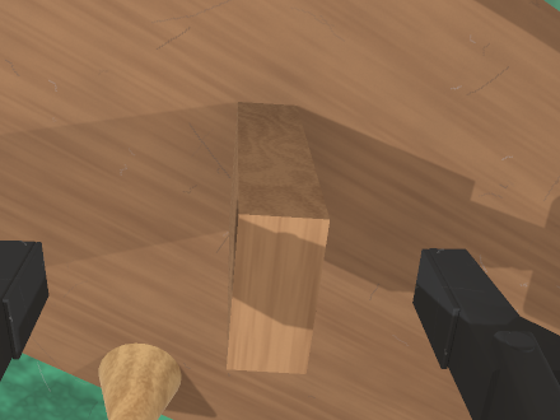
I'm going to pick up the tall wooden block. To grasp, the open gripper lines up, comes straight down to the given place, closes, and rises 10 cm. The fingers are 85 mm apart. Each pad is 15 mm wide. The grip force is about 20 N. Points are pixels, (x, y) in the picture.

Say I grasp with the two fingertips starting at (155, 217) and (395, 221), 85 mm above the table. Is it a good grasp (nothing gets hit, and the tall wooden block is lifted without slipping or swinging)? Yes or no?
Yes
